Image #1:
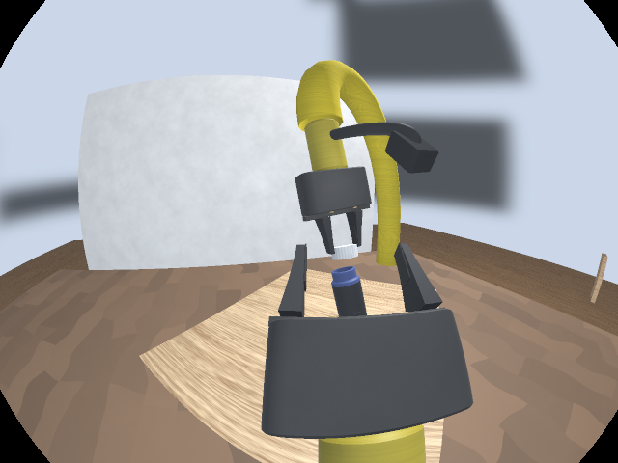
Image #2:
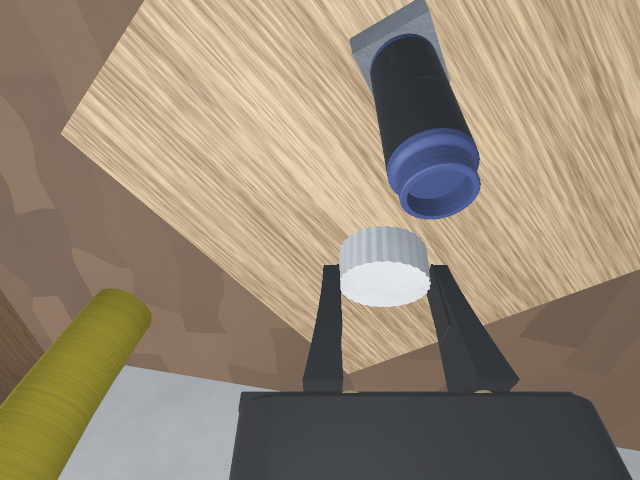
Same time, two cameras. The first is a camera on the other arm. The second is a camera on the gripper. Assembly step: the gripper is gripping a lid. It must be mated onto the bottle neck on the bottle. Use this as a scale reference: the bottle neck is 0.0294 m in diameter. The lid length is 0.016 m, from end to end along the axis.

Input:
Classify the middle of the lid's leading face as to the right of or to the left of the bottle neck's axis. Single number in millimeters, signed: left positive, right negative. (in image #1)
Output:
-6.2
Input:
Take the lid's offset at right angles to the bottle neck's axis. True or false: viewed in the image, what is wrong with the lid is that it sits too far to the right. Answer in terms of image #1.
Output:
True
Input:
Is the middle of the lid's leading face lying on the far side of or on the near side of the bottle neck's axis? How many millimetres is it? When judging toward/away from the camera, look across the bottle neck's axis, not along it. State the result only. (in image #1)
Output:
30.4 mm to the far side
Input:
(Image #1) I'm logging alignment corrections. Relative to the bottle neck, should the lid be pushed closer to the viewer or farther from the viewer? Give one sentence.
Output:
It should be pushed closer to the viewer.
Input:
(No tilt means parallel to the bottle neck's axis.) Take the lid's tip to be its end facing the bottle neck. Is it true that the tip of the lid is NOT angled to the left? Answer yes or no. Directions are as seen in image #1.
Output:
no
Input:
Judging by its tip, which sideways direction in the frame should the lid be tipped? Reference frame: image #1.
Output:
Right
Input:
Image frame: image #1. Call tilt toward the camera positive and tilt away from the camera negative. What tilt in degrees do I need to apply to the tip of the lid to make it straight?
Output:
-2°
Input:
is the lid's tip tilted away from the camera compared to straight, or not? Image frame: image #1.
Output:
no
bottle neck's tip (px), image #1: (343, 269)
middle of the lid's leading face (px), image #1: (345, 257)
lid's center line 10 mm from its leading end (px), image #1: (344, 250)
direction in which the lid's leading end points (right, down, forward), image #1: [0.16, 0.99, -0.05]
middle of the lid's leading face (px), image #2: (382, 252)
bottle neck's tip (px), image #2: (439, 194)
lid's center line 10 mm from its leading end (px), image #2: (383, 273)
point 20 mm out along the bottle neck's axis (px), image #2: (451, 236)
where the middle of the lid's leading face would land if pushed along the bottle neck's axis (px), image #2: (380, 235)
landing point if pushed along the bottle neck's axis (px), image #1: (346, 264)
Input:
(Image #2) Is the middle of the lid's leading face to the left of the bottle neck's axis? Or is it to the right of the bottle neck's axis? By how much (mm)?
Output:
25.7 mm left
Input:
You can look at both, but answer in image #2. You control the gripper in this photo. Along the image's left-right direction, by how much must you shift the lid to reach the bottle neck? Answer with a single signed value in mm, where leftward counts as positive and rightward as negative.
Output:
-25.7 mm
